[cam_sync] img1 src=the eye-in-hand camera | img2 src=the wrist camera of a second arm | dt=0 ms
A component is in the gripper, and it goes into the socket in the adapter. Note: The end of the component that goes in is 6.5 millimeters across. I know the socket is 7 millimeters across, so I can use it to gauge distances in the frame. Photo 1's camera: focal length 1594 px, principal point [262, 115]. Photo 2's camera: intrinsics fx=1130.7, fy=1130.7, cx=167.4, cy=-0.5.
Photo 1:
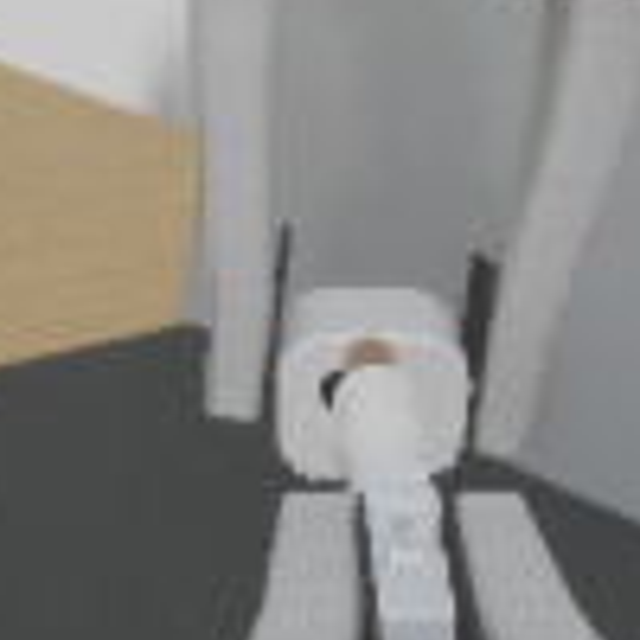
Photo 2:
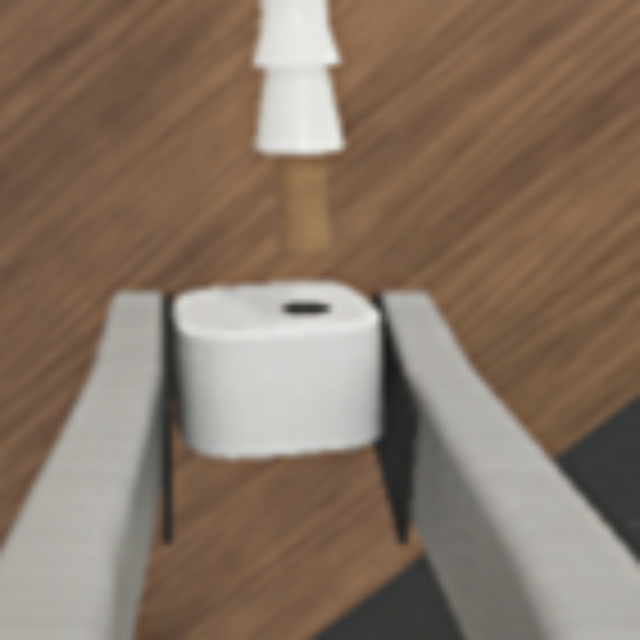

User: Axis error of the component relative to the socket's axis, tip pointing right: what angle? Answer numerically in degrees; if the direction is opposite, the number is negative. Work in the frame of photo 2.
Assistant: 0

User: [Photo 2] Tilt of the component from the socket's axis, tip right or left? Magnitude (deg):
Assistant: 0°

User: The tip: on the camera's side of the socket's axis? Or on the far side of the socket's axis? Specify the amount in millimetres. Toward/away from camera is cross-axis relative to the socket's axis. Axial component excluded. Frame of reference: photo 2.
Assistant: 11.0 mm to the camera's side

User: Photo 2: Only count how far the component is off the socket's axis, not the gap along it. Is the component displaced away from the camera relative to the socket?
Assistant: No

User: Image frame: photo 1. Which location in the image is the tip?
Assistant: [369, 358]

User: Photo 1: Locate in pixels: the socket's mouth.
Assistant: [343, 391]

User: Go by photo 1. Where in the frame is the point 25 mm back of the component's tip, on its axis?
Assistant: [383, 454]

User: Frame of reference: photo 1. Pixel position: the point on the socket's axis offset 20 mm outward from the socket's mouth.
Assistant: [351, 464]

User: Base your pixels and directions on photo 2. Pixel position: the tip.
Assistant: [303, 246]

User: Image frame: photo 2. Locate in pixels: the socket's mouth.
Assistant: [305, 308]

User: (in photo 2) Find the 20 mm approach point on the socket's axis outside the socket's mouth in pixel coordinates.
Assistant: [300, 162]

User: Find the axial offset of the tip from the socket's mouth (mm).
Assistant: 10.9

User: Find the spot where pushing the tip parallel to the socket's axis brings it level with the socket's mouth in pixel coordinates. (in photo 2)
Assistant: [306, 332]

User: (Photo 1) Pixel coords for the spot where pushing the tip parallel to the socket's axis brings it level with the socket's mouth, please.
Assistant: [364, 322]
